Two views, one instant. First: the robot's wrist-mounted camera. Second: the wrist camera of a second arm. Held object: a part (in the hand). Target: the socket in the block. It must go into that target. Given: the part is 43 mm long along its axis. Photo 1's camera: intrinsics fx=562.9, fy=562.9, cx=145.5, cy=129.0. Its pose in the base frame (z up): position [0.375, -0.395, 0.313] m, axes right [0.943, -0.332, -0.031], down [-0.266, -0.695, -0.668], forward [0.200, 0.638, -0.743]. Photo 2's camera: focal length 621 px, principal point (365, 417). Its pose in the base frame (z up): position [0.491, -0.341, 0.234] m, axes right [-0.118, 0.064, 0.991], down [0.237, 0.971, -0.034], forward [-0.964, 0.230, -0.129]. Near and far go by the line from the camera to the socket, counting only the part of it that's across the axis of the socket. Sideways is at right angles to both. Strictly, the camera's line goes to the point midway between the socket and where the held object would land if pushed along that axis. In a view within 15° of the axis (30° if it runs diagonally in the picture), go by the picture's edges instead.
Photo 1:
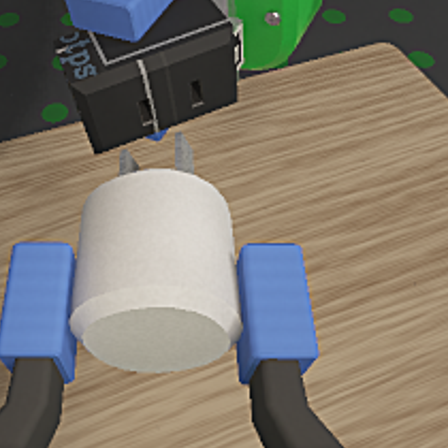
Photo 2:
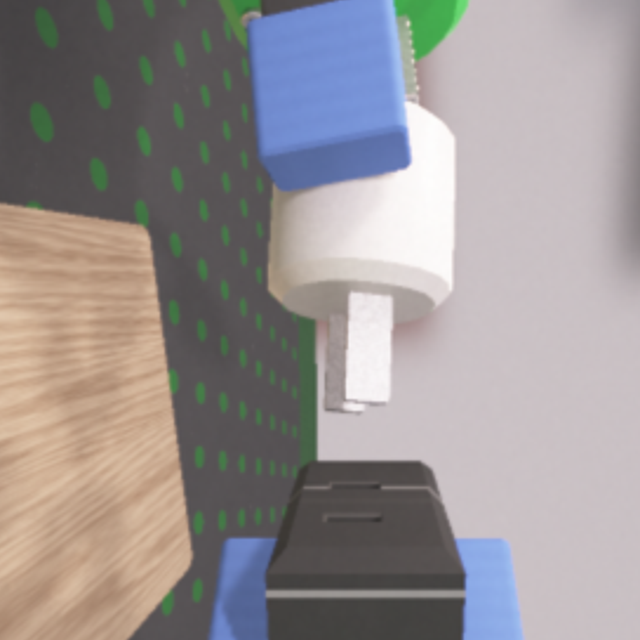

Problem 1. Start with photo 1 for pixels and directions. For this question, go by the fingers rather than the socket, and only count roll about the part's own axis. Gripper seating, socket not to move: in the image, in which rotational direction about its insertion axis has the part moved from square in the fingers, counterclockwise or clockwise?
Counterclockwise
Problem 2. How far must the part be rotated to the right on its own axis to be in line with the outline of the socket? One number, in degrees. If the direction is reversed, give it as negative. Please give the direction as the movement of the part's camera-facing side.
+15.9
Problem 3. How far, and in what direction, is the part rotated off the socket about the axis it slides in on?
15.9 degrees counterclockwise
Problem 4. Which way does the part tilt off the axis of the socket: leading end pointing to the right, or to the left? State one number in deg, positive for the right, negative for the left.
+19.0
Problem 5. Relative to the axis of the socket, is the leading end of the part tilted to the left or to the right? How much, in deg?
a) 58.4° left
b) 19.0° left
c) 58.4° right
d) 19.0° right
d
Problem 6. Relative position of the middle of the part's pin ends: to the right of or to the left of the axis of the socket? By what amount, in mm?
left, 7.9 mm
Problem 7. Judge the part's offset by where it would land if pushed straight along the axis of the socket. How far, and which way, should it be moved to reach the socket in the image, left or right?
7.9 mm right
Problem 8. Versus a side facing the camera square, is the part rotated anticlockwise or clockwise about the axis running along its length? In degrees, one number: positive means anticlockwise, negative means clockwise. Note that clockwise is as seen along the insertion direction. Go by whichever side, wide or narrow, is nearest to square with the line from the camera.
+24.9
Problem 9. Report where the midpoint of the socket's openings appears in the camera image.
(171, 102)
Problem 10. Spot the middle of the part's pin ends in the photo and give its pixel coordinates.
(156, 149)
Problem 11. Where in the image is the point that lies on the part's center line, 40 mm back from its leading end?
(156, 326)
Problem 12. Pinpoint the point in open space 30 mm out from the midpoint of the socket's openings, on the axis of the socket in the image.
(227, 198)
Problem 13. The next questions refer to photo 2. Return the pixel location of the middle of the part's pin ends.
(353, 408)
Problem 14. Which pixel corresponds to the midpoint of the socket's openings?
(353, 500)
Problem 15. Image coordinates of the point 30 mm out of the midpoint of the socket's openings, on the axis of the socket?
(352, 284)
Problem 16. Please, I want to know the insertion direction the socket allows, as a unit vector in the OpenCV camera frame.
[0.00, 0.97, 0.24]
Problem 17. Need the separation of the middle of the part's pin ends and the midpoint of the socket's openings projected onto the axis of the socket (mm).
11.5 mm
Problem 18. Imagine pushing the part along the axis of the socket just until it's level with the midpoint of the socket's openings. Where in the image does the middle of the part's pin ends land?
(354, 480)
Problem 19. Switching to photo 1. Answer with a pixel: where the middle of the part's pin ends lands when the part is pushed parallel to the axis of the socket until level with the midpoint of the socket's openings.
(139, 115)
